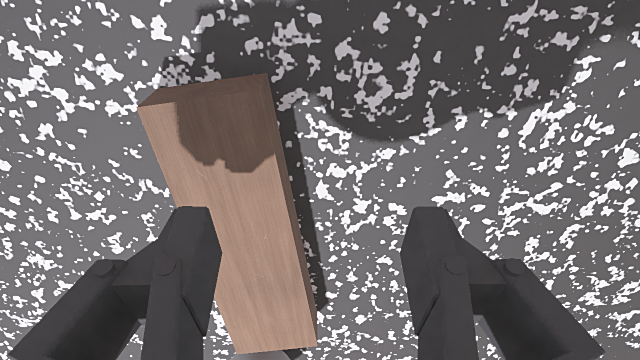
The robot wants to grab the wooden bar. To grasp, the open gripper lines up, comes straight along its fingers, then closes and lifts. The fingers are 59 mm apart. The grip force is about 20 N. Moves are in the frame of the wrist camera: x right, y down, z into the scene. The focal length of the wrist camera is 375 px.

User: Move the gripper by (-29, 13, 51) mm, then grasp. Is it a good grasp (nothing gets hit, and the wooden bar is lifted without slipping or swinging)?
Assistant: Yes.
